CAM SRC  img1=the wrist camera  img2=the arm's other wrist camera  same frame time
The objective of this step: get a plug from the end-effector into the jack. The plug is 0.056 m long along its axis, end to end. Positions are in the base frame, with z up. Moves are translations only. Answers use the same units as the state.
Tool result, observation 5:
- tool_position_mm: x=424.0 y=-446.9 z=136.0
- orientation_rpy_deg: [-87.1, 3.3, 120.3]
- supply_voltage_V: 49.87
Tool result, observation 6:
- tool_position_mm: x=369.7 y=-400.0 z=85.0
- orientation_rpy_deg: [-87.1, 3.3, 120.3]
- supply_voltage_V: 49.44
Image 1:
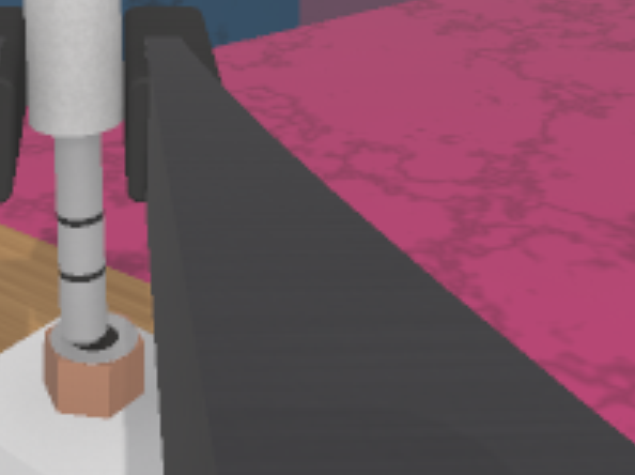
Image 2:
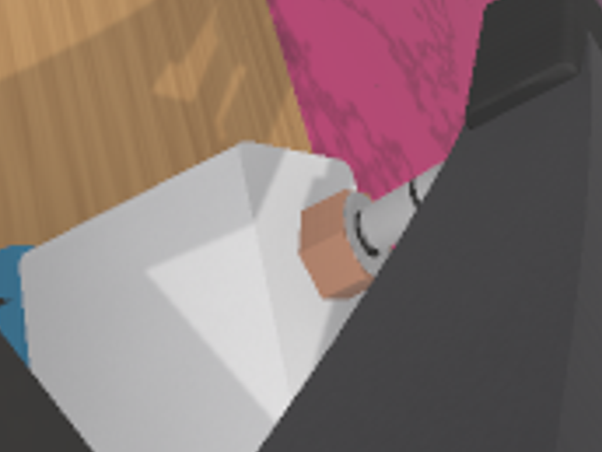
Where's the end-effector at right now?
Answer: x=369.7 y=-400.0 z=85.0
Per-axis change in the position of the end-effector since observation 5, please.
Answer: x=-54.3 y=46.9 z=-51.0
